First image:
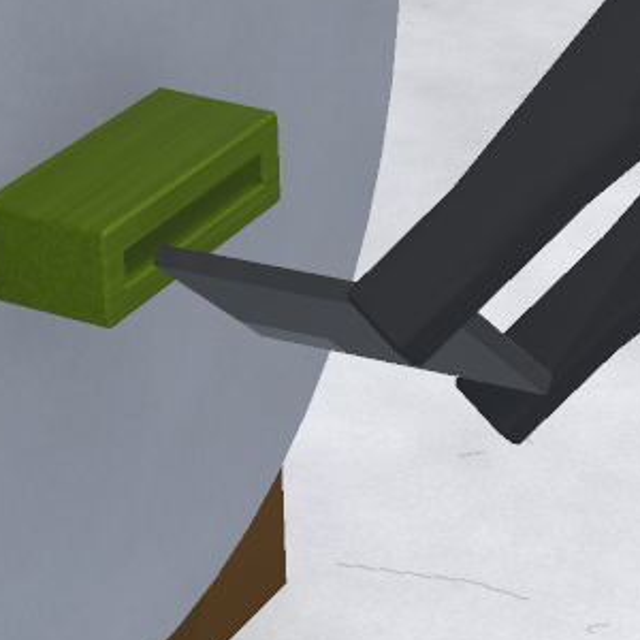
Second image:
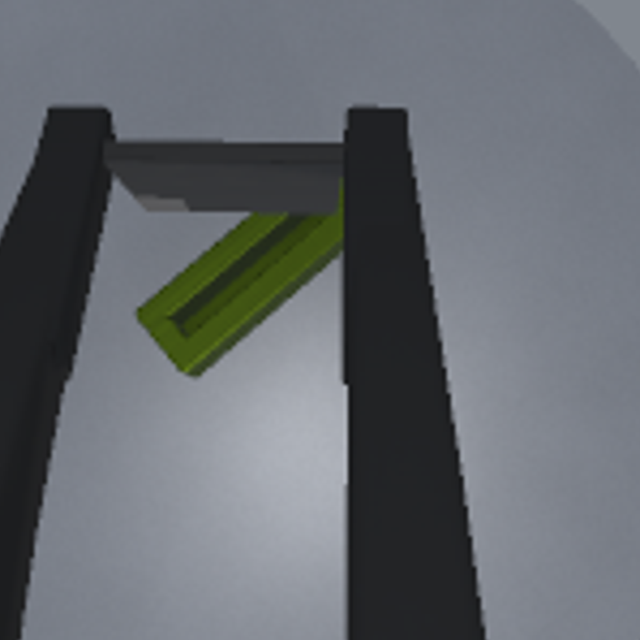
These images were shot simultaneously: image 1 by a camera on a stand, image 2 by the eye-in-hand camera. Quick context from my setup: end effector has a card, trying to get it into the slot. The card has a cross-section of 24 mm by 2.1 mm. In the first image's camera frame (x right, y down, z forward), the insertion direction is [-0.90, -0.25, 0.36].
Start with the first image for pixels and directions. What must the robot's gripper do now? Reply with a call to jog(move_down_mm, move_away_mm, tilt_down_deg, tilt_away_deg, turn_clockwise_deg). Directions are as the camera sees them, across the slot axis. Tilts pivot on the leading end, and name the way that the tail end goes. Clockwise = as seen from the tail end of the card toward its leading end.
jog(-6.8, -0.4, 2, 1, -42)
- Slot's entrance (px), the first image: (198, 216)
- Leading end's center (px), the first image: (211, 291)
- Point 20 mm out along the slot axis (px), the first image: (380, 259)
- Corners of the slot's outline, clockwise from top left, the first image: (125, 252), (263, 152), (264, 184), (128, 285)
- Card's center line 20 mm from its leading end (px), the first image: (394, 328)
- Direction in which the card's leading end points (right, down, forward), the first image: [-0.90, -0.21, 0.38]
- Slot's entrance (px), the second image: (254, 260)
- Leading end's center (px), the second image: (241, 204)
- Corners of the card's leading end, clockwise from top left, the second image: (146, 194), (336, 197), (336, 214), (145, 211)
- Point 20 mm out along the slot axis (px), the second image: (244, 232)
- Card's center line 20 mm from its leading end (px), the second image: (231, 174)
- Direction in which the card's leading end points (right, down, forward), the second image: [-0.03, 0.22, 0.98]
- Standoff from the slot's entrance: 3.0 mm
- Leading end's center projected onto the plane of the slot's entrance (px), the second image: (243, 209)
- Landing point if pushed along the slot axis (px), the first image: (185, 285)

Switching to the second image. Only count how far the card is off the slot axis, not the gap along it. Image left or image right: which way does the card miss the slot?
Image left

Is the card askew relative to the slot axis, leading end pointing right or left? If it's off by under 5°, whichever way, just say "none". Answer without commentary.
none
